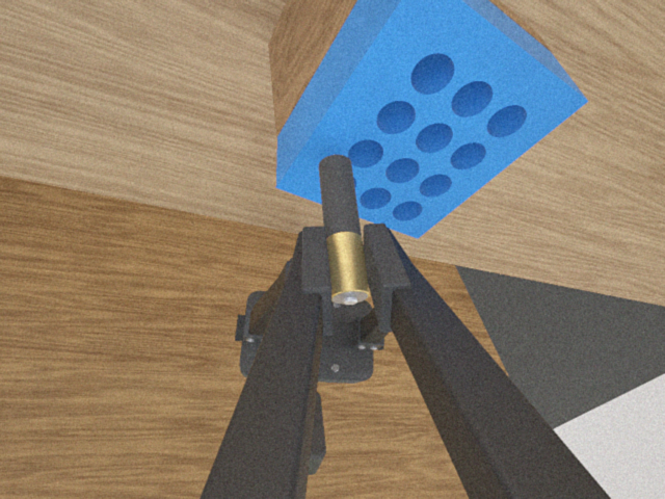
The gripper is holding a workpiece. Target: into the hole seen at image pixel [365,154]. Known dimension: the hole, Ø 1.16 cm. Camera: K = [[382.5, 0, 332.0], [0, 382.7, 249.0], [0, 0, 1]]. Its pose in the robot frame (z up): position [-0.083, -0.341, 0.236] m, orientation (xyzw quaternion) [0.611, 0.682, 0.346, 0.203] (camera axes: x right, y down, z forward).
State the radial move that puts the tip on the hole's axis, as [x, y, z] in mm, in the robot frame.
[-1.4, 10.2, 0.8]
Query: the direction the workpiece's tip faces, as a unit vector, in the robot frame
[-0.31, 0.00, -0.95]
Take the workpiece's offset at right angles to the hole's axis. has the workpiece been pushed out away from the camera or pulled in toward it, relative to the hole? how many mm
pulled in toward the camera, 1.9 mm
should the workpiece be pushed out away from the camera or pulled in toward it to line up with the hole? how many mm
pushed out away from the camera, 1.9 mm
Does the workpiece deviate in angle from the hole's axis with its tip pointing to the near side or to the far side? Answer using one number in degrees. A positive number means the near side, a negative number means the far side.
10
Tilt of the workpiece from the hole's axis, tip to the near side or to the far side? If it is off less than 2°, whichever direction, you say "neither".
Near side
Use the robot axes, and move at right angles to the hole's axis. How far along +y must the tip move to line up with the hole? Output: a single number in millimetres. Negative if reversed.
10.2
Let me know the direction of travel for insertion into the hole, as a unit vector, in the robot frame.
[-0.15, 0.06, -0.99]
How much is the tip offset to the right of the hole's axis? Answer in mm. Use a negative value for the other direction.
-10.1
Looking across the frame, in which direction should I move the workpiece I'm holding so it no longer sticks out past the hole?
To the right.
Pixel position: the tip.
(334, 164)
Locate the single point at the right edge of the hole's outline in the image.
(383, 151)
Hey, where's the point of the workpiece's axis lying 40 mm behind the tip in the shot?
(348, 284)
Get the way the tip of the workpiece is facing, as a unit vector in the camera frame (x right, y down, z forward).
[-0.09, -0.90, 0.43]
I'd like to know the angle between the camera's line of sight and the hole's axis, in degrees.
42°
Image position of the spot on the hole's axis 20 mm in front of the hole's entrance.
(373, 200)
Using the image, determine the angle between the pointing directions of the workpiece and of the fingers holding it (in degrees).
35°
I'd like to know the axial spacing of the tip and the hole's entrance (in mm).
4.6 mm
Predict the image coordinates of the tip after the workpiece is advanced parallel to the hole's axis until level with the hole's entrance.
(333, 154)
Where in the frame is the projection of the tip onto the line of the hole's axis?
(367, 164)
